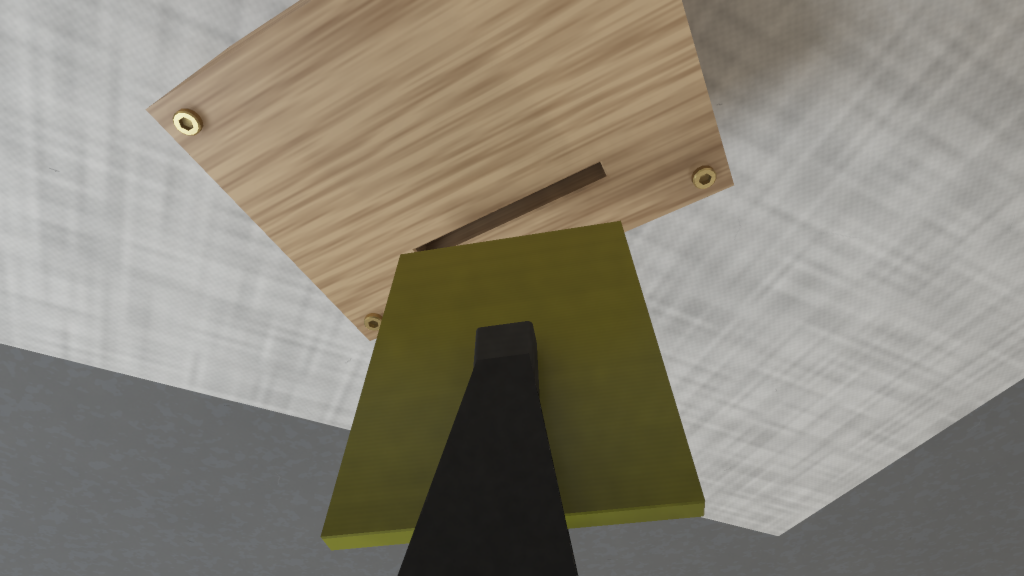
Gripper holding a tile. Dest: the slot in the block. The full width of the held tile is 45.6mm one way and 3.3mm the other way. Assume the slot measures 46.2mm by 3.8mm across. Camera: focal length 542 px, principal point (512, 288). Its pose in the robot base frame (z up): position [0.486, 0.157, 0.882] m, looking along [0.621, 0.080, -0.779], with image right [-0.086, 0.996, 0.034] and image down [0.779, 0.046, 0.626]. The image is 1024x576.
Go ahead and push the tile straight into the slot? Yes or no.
No. Roll the tile 17° counterclockwise, as seen from its rear end. Then push it straight in.
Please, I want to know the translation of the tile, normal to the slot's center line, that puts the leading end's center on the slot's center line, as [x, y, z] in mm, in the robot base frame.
[0.1, -0.2, 0.0]
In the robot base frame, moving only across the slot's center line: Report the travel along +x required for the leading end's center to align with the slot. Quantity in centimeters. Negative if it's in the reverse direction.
0.01
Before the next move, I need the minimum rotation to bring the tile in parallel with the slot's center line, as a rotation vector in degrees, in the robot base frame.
[-2, 0, 0]
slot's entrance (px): (507, 215)
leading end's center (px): (509, 243)
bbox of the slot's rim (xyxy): [415, 162, 607, 261]
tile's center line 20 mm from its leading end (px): (509, 306)
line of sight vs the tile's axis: 34°
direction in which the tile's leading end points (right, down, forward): [0.00, -0.62, 0.78]
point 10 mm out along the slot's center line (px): (508, 240)
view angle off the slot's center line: 31°
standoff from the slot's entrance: 1.16 cm
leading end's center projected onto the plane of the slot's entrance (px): (507, 214)
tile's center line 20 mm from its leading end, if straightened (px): (512, 307)
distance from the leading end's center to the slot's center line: 0.02 cm
